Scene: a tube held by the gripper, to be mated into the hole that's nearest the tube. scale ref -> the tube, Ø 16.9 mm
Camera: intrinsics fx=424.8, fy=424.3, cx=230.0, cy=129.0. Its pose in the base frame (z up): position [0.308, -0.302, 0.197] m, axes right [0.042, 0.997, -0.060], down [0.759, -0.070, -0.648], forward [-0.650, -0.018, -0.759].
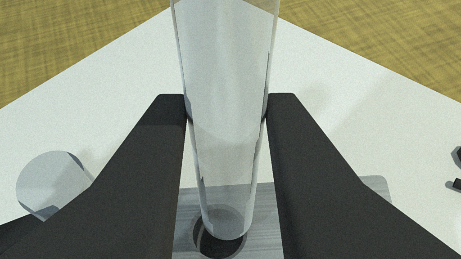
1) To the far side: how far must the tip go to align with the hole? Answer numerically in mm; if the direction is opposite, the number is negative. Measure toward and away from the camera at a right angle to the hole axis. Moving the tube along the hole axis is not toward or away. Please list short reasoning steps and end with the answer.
Tip at [227, 216], hole at [217, 232]
Gap along the axis ≈ 10.1 mm
Pushed straight in, it lands at [228, 225]
Its miss has a component of 4.1 px to the far side
Scale that way ≈ 2.74 px/mm
Offset = 4.1 / 2.74 = 1.5 mm
Final answer: -1.5
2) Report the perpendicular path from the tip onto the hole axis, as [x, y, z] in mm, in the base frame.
[2.2, -4.1, -0.5]
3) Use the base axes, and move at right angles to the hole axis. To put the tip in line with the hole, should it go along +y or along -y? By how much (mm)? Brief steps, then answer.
Move right ≈ -4.4 mm, along [-0.18, 0.98, 0.04]
Move to the far side ≈ -1.5 mm, along [-0.96, -0.18, 0.20]
y: -4.4 × 0.98 + -1.5 × -0.18 = -4.0 mm
Final answer: 4.0 mm -y
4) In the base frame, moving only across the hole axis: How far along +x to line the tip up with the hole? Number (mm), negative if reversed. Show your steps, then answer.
Move right ≈ -4.4 mm, along [-0.18, 0.98, 0.04]
Move to the far side ≈ -1.5 mm, along [-0.96, -0.18, 0.20]
x: -4.4 × -0.18 + -1.5 × -0.96 = 2.2 mm
Final answer: +2.2
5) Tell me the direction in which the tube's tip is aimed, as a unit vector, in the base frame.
[-0.14, -0.06, -0.99]
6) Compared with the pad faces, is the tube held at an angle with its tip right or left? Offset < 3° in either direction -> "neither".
neither
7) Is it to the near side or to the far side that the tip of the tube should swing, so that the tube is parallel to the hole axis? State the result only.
far side
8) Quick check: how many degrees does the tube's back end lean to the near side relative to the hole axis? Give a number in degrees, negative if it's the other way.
-3
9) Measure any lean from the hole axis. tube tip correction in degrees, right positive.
4
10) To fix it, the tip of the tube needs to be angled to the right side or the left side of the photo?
It needs to be angled to the right side.
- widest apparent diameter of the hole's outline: 52 px
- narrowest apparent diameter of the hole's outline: 50 px
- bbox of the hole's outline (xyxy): [192, 207, 243, 258]
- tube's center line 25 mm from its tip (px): [227, 185]
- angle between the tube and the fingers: 69°
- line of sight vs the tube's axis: 21°
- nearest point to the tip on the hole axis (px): [215, 224]
